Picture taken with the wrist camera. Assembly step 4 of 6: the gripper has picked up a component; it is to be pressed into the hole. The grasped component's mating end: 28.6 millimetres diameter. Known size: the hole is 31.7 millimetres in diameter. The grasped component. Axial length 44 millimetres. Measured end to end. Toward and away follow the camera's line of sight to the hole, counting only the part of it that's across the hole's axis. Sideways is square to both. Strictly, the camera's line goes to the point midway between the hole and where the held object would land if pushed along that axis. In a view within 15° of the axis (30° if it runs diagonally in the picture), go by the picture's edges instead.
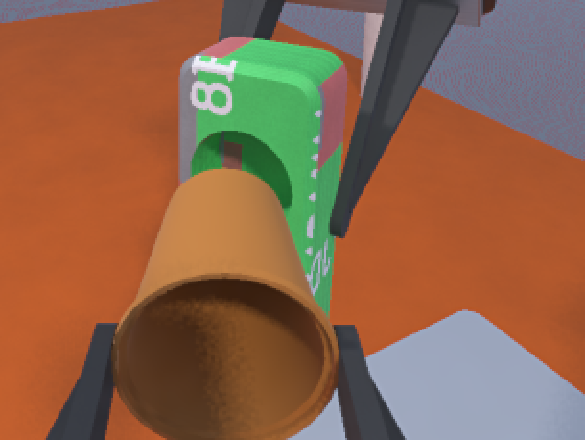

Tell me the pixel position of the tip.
(224, 219)

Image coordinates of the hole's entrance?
(239, 183)

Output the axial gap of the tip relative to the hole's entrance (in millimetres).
23

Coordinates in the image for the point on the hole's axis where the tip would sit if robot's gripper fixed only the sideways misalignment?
(199, 222)

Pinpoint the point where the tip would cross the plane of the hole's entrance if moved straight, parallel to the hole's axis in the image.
(262, 180)

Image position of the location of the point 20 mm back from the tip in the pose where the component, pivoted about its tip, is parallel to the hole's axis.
(182, 263)

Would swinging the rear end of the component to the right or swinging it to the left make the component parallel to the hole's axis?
left

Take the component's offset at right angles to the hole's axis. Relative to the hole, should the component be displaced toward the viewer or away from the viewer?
Away from the viewer

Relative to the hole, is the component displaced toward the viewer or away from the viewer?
Toward the viewer
